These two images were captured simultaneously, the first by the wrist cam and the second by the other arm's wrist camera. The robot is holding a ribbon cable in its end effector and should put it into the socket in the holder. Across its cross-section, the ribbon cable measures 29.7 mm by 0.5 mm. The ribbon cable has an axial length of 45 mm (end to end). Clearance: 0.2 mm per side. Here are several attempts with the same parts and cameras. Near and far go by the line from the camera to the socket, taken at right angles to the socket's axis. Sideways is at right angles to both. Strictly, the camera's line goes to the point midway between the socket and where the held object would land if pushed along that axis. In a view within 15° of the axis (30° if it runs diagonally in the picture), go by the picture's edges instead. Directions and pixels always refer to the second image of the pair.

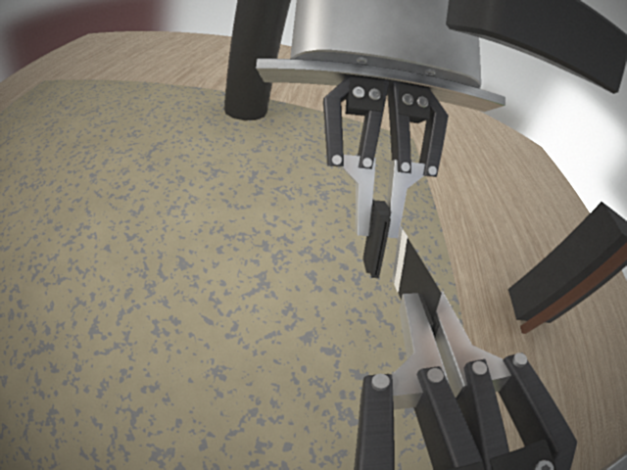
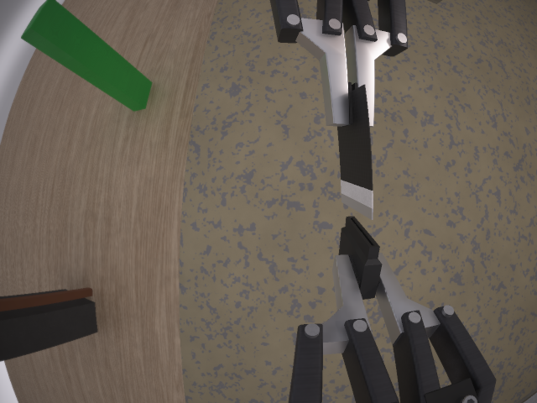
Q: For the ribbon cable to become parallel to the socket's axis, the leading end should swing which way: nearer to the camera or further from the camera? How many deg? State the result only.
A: 2.1 deg further

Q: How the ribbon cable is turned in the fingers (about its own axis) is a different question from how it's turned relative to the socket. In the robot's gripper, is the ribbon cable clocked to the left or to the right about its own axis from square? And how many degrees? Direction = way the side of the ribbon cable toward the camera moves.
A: 0.2 deg left

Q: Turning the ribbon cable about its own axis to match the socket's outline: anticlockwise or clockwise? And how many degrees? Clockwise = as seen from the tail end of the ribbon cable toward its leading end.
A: 6.1 deg clockwise
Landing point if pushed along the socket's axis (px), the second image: (352, 233)
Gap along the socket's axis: 10.0 mm

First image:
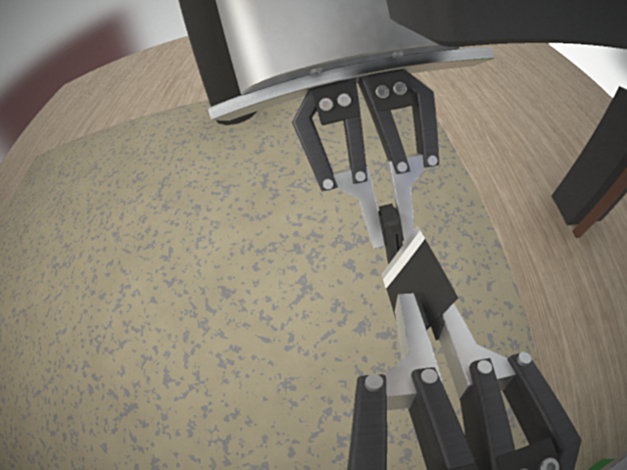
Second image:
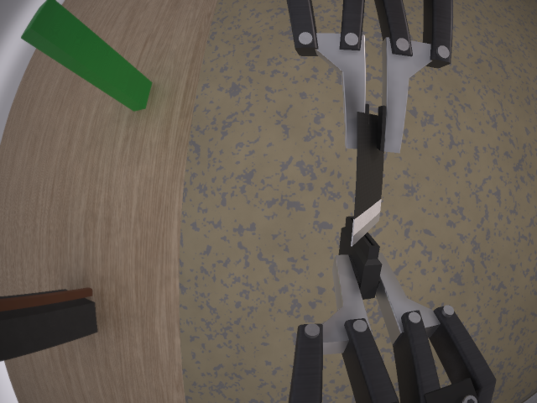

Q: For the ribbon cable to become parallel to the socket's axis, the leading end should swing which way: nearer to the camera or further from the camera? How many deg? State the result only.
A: 1.3 deg nearer

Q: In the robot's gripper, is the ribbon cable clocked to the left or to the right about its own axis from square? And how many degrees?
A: 27.8 deg left

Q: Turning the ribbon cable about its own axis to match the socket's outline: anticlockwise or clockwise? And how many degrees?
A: 40.8 deg anticlockwise
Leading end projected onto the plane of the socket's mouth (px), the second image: (366, 235)
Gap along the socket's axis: 1.8 mm

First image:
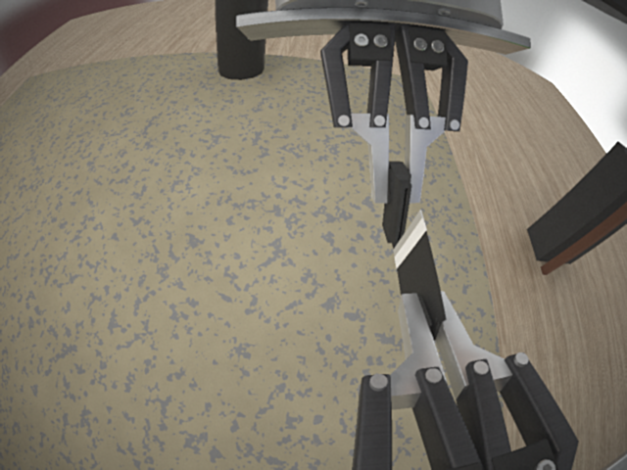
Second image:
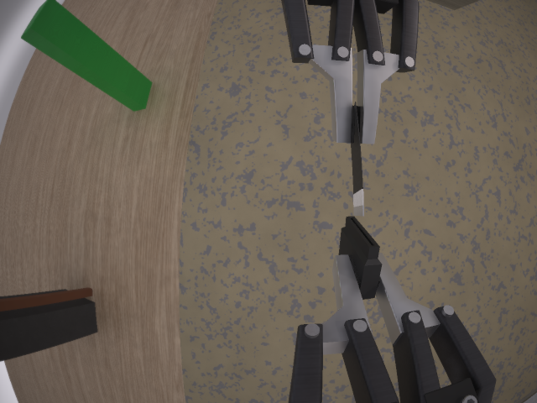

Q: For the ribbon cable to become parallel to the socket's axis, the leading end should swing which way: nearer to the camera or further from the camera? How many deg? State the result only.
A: 17.8 deg further

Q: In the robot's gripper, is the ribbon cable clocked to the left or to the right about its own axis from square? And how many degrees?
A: 11.1 deg left

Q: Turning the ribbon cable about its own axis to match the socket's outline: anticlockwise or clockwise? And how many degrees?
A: 11.1 deg anticlockwise
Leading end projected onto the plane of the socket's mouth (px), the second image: (356, 227)
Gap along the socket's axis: 5.1 mm

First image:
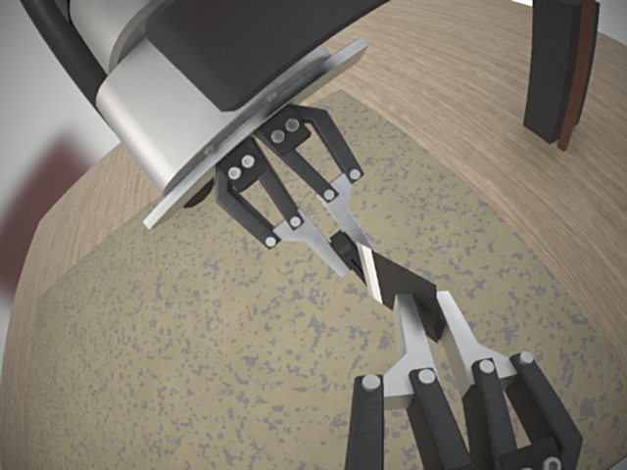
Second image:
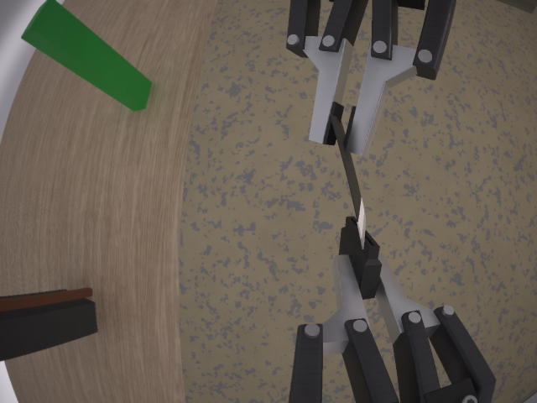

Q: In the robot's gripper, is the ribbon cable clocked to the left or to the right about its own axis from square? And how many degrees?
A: 16.4 deg right

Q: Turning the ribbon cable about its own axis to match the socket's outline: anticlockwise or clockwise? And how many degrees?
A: 20.9 deg anticlockwise
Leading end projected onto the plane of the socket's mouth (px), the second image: (363, 237)
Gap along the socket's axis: 2.3 mm
